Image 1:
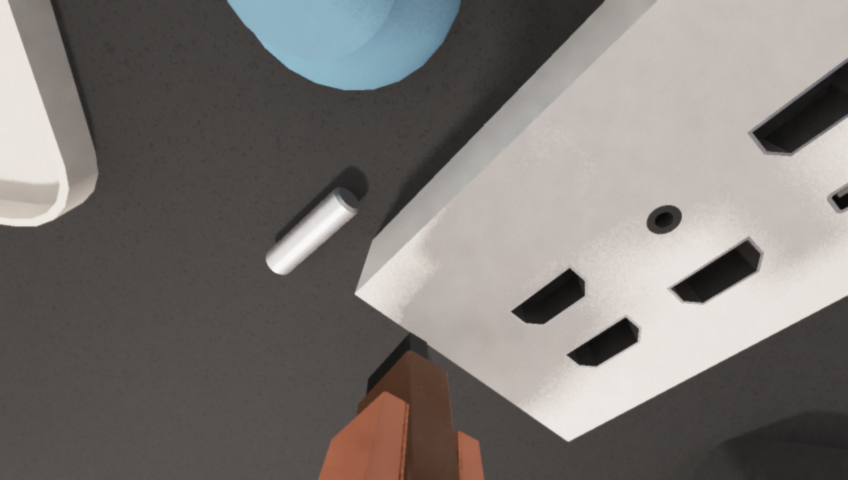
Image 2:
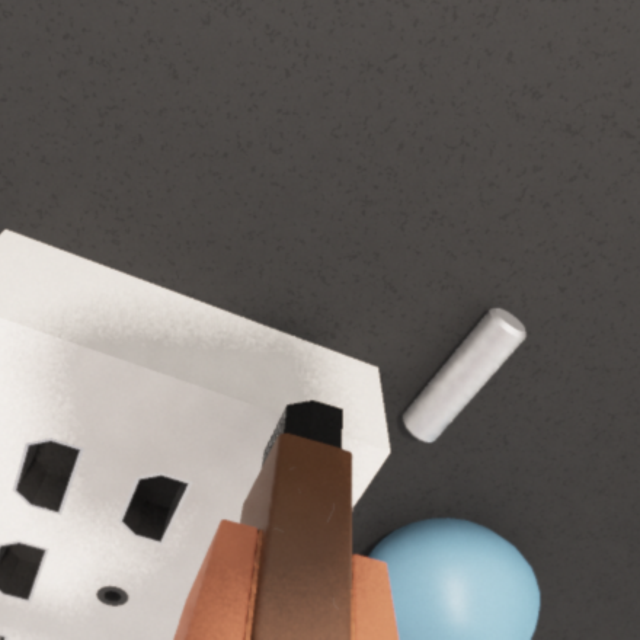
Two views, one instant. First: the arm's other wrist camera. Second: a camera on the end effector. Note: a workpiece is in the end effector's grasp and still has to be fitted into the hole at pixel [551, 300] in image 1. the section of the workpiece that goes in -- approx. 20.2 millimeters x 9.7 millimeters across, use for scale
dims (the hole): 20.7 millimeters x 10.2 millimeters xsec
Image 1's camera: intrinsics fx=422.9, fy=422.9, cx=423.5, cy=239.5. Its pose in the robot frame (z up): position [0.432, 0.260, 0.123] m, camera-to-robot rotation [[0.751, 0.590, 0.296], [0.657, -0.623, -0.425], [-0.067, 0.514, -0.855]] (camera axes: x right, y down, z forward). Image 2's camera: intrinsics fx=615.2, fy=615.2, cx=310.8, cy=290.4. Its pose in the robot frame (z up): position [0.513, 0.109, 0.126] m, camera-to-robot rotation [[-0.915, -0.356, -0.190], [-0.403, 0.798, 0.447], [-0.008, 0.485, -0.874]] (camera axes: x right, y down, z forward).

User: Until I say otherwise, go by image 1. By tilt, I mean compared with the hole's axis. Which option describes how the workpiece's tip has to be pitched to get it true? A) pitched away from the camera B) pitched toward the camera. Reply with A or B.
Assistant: B
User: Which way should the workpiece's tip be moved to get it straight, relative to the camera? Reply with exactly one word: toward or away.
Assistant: toward
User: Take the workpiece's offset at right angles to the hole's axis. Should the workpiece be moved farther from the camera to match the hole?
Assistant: No
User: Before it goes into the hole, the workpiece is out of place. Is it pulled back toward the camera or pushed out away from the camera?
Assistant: Pushed out
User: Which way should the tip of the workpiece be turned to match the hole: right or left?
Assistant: Right
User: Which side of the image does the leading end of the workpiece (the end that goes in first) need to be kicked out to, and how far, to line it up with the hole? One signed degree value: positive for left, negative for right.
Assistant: -6°
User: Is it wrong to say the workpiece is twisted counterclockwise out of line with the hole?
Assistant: No
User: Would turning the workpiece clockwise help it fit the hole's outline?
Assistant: Yes.
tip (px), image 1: (402, 363)
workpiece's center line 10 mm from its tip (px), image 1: (401, 388)
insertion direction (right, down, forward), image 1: [0.07, -0.51, 0.86]
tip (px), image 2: (299, 434)
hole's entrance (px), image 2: (152, 507)
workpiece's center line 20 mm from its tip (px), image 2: (290, 532)
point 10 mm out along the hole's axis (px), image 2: (141, 545)
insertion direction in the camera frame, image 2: [0.01, -0.49, 0.87]
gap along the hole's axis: 8.5 mm
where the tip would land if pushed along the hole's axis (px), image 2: (300, 404)
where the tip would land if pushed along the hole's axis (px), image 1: (405, 341)
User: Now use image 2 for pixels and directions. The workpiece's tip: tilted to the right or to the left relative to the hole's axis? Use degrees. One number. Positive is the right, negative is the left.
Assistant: 1
